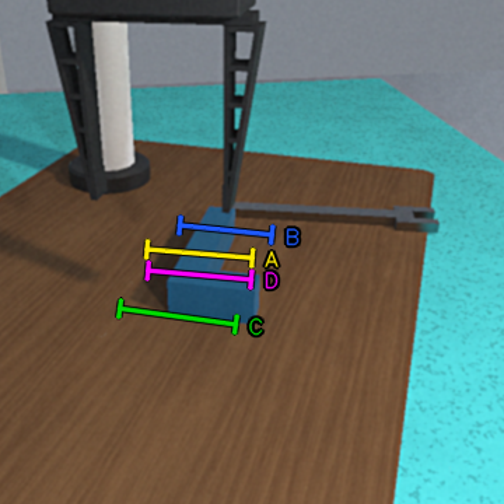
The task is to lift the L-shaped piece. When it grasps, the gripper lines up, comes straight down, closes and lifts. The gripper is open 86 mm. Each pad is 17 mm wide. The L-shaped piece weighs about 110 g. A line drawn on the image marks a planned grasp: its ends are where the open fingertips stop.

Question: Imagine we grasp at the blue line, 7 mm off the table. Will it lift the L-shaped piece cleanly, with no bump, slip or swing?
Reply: Yes.
